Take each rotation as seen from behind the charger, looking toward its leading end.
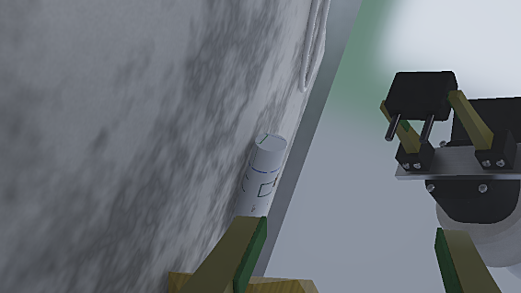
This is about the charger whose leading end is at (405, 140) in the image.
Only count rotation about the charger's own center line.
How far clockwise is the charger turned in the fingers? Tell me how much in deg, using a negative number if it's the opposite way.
-10
